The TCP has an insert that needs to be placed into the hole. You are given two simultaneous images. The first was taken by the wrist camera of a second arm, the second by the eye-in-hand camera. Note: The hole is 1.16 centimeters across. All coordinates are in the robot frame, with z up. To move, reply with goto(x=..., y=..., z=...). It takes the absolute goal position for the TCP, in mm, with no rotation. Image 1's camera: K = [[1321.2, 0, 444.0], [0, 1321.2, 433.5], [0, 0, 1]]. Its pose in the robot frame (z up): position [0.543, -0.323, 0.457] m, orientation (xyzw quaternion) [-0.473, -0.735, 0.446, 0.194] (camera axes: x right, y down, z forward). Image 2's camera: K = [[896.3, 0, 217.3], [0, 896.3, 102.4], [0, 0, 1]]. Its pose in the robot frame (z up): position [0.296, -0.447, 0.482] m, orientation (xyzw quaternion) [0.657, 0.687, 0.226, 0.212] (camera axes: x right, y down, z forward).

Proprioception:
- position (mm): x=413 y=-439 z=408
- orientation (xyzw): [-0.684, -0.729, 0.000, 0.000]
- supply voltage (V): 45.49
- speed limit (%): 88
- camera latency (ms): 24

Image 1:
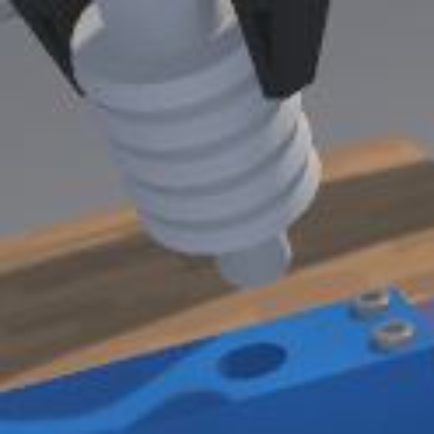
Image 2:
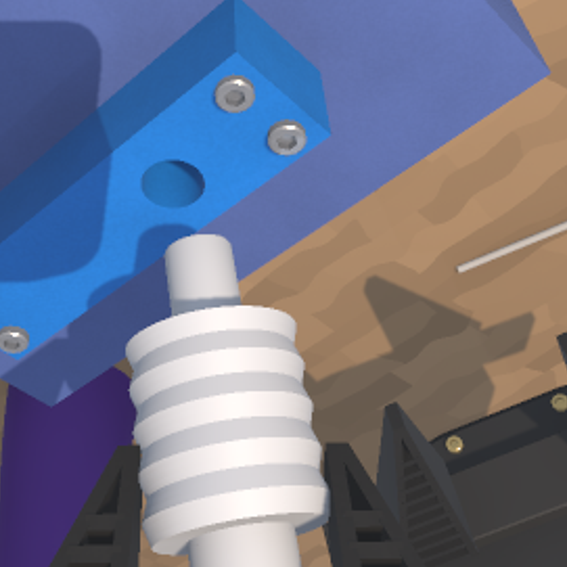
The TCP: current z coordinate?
408

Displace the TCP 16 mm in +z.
goto(x=413, y=-439, z=424)

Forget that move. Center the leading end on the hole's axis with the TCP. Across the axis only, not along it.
goto(x=414, y=-444, z=408)
